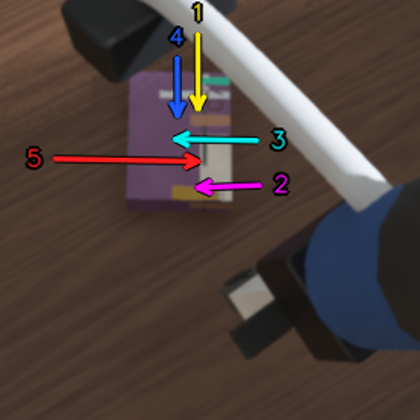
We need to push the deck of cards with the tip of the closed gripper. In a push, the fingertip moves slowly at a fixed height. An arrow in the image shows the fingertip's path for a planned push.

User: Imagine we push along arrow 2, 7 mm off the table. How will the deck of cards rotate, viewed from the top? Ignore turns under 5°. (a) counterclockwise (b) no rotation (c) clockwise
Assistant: c
